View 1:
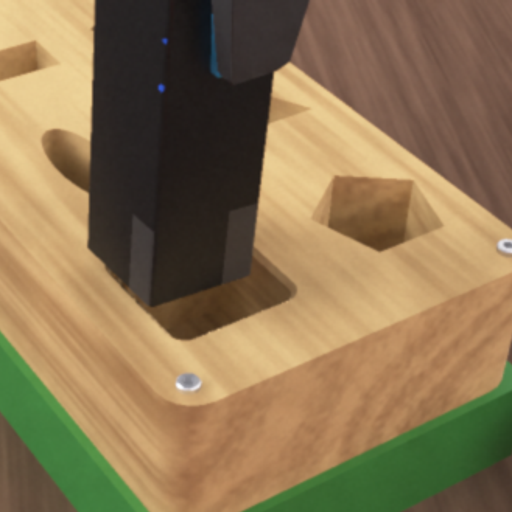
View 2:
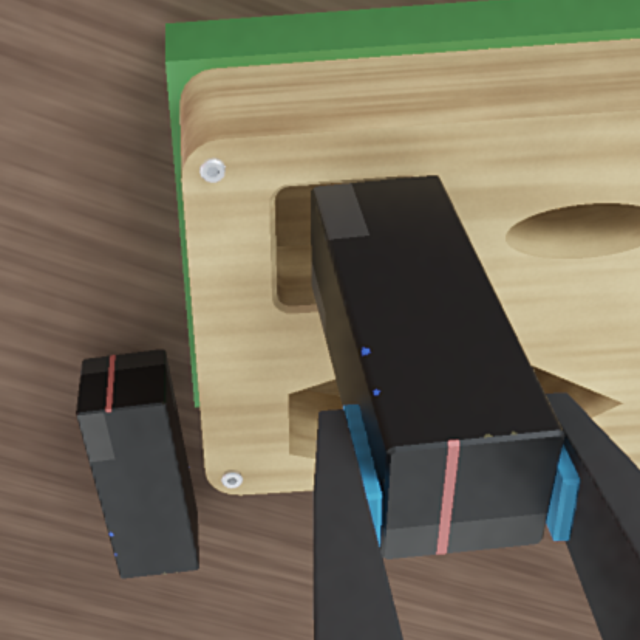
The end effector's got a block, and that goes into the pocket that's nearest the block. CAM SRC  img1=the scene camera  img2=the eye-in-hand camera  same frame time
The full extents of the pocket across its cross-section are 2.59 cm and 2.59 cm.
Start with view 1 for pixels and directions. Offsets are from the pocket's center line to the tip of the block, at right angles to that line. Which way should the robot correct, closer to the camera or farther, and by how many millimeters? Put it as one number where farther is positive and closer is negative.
-1 mm

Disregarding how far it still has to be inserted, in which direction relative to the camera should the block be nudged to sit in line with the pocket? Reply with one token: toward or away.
toward

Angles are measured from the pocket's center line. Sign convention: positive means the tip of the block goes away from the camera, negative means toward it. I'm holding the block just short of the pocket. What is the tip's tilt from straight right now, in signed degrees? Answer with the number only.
-4

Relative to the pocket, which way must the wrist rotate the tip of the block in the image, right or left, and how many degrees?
Right, 3 degrees

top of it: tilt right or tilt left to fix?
left

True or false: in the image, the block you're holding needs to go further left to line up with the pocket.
False

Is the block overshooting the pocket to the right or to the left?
left
